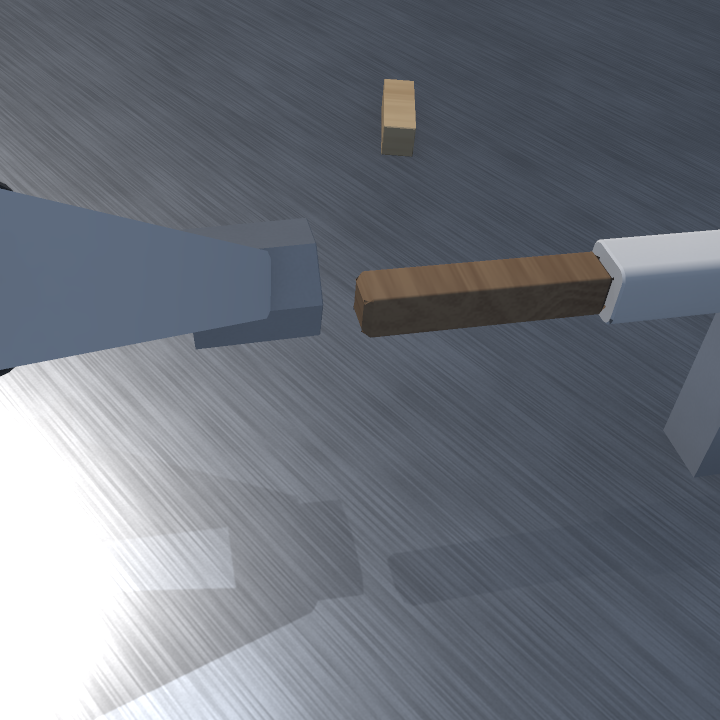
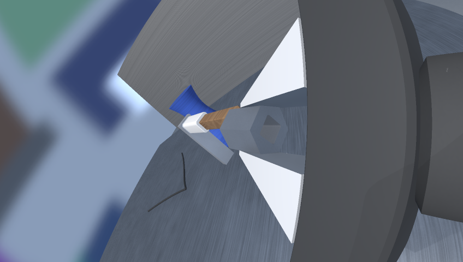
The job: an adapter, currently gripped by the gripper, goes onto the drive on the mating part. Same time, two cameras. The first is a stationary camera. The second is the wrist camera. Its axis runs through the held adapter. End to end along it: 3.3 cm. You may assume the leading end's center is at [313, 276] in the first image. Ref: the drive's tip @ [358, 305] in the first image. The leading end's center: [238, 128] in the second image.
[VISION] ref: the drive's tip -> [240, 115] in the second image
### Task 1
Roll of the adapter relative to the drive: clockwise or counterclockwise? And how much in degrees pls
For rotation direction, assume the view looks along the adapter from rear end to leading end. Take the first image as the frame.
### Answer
10° counterclockwise

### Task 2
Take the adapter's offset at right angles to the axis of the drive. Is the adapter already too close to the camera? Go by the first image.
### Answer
No

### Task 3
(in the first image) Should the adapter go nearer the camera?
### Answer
Yes

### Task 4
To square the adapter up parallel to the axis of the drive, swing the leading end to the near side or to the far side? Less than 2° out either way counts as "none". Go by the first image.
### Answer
Far side
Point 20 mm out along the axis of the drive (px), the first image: [281, 312]
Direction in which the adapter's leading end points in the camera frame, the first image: [0.98, -0.12, 0.16]
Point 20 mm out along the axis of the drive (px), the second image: [256, 113]
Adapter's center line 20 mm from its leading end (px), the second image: [256, 129]
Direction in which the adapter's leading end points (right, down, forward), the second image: [-0.53, -0.03, 0.85]
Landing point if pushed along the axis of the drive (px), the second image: [231, 129]
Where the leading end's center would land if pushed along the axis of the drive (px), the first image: [347, 273]
